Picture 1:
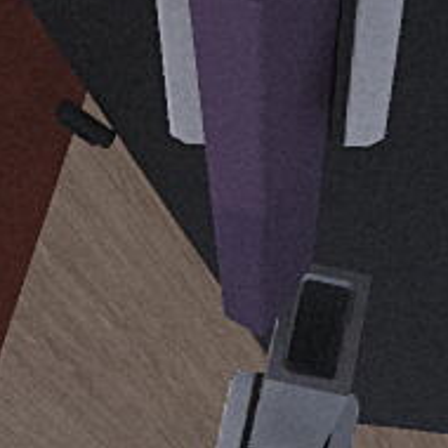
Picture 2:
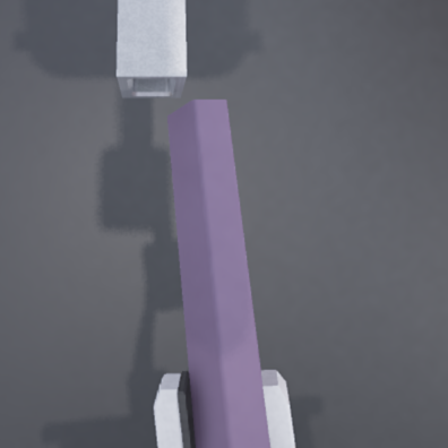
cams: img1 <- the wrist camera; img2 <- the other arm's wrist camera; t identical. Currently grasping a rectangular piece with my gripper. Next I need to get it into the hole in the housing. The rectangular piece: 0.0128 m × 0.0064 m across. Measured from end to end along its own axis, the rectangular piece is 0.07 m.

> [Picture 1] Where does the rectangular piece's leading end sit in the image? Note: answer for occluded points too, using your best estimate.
(268, 286)
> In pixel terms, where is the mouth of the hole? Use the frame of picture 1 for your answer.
(319, 326)
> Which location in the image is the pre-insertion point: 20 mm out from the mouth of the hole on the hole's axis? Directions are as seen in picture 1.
(342, 263)
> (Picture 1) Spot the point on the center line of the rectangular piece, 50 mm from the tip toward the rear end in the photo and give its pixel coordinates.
(269, 76)
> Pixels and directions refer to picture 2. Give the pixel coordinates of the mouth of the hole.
(151, 88)
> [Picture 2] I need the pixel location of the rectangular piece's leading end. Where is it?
(195, 108)
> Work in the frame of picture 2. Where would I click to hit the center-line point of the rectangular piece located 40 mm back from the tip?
(223, 373)
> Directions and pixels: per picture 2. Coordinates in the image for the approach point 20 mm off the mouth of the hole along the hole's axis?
(151, 210)
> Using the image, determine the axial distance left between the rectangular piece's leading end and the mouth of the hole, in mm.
3.1 mm
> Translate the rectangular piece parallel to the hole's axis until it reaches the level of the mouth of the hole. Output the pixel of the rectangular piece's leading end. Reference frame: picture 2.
(195, 91)
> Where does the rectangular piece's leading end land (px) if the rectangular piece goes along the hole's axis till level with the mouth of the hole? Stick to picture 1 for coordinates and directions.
(266, 295)
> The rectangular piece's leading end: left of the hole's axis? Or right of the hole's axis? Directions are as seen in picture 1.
Left
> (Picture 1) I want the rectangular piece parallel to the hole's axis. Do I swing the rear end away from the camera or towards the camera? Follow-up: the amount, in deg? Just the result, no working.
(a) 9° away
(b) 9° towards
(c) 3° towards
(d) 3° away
d
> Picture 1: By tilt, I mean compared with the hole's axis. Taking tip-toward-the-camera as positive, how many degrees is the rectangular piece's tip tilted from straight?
-3 degrees
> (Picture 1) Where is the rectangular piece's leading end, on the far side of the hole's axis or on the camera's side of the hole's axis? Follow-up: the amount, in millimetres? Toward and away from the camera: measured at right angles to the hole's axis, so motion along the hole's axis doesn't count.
Far side, 2.1 mm
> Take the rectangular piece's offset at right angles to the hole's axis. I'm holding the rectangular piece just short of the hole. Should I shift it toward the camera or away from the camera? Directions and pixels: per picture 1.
I should shift it toward the camera.
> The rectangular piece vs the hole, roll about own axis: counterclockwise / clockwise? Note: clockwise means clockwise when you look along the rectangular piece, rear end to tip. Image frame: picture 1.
Clockwise
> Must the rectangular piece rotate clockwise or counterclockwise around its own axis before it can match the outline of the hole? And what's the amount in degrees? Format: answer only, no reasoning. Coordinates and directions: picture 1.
Counterclockwise, 19°
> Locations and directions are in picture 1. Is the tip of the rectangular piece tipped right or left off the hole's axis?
Right
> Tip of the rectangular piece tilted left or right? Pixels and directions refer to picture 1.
Right
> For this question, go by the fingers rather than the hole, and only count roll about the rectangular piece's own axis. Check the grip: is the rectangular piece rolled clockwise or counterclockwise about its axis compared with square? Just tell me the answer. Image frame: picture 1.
Clockwise
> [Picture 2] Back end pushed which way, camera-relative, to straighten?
Away from the camera.
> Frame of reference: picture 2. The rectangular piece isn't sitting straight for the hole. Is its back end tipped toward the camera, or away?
Toward
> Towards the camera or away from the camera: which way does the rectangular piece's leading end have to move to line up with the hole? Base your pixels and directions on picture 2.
Towards
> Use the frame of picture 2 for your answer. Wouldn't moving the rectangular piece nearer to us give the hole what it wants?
Yes
